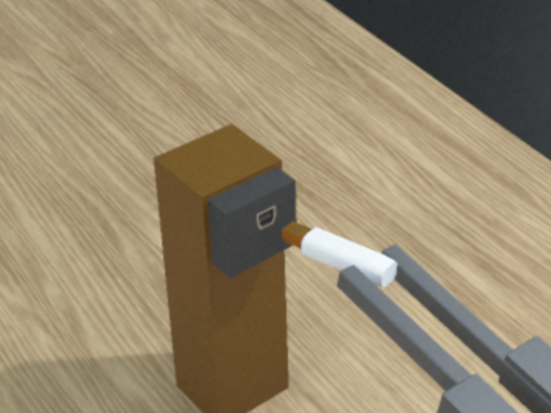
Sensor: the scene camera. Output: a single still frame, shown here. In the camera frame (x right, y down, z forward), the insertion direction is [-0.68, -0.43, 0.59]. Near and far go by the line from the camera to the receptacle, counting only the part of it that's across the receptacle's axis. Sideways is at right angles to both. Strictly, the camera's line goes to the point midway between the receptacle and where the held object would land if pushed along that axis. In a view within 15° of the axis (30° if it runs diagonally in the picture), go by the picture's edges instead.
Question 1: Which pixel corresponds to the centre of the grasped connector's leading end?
[287, 231]
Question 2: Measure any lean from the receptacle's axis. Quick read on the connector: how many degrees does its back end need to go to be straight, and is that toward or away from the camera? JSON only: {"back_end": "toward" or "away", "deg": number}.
{"back_end": "toward", "deg": 8.6}
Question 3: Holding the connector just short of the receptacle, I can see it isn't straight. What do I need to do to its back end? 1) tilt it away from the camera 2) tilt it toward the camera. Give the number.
2
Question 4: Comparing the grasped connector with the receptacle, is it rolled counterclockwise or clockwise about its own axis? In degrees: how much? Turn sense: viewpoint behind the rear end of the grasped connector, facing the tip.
Hard to tell from this view: somewhere between 20.0 deg clockwise and 11.0 deg counterclockwise. I'd look again from closer, or from another side.
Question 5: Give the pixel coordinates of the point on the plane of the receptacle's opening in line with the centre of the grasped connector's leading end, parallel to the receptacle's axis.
[268, 217]
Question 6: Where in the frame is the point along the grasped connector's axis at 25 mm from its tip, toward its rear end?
[334, 251]
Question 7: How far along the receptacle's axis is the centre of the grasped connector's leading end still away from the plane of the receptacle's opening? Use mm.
13.6 mm
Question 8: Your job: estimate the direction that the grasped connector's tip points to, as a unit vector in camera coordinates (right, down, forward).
[-0.86, -0.30, 0.42]
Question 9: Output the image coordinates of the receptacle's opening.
[266, 218]
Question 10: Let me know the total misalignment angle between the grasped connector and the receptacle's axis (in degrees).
15.9
